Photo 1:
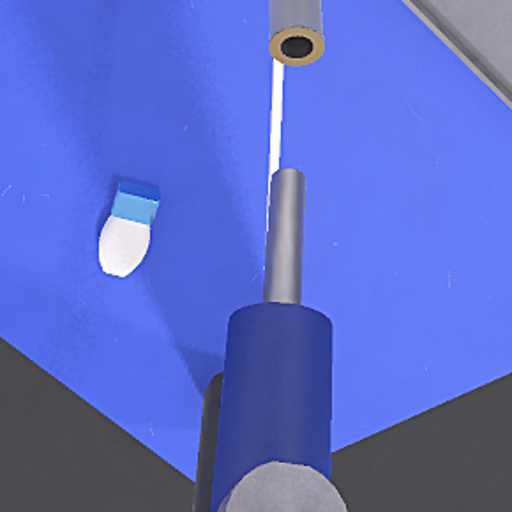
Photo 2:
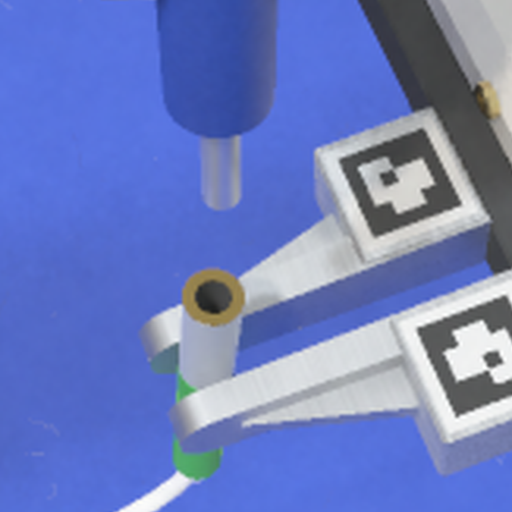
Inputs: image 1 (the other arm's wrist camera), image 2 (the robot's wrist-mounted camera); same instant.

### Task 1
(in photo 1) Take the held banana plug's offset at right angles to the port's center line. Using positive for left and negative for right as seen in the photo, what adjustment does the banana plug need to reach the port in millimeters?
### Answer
-2 mm
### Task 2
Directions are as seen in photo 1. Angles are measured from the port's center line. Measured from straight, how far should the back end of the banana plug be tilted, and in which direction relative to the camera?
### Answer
2°, toward the camera
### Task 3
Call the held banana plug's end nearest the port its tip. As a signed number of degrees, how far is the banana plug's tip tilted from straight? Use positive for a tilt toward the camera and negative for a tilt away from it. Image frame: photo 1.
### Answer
+2°
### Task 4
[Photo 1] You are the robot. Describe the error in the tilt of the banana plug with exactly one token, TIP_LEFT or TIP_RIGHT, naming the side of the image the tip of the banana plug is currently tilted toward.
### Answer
TIP_RIGHT
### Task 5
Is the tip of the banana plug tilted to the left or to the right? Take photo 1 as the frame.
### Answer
The tip is tilted to the right.
